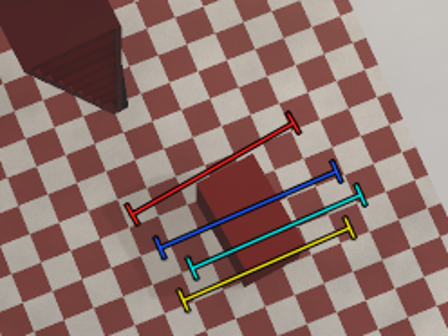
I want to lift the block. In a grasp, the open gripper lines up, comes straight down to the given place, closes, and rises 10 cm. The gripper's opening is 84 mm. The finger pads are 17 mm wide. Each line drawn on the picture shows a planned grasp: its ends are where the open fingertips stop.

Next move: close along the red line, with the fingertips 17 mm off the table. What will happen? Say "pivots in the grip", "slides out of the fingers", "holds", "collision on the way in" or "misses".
holds
